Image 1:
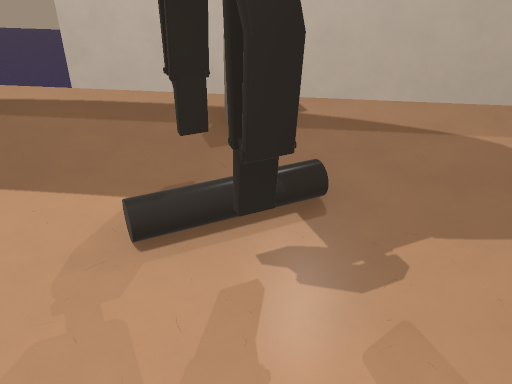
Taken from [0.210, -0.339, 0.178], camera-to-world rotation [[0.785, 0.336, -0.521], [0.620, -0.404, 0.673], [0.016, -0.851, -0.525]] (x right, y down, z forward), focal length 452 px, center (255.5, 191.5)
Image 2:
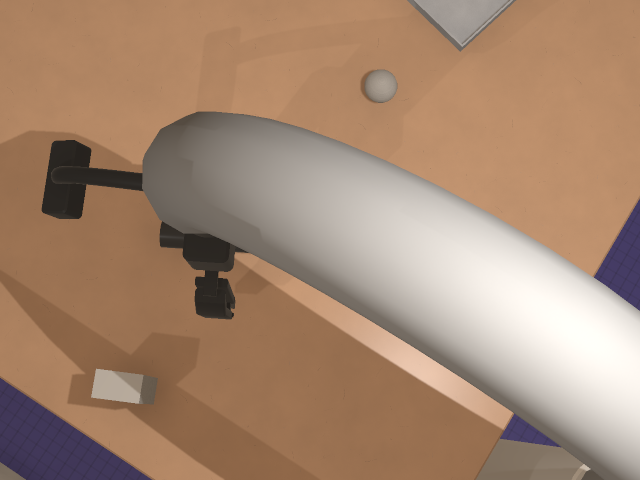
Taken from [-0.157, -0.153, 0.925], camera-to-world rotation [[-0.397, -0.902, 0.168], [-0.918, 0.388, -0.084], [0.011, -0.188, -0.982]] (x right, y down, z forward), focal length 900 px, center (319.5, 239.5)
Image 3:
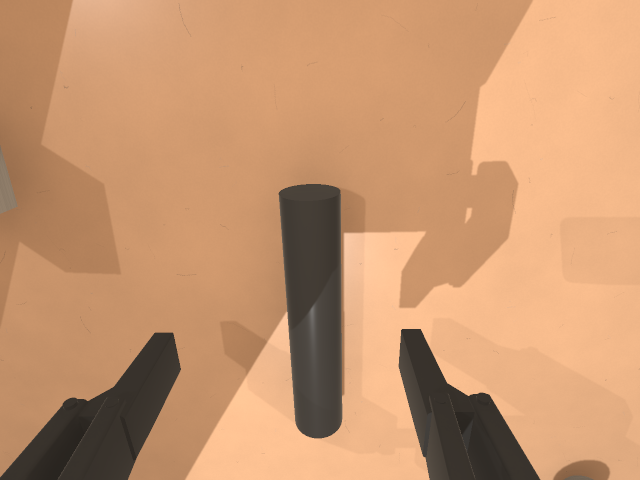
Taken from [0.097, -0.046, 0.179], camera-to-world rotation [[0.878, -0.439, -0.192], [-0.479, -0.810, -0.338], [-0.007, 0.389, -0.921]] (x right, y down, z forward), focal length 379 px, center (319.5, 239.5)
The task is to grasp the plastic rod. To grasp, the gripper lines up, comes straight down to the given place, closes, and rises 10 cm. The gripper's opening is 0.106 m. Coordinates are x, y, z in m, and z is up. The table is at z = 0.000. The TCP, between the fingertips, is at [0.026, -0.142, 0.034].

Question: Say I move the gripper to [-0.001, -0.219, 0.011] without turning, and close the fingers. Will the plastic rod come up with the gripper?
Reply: No

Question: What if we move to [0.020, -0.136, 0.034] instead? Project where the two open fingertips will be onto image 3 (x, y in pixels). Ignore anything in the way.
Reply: [160, 347] and [383, 344]
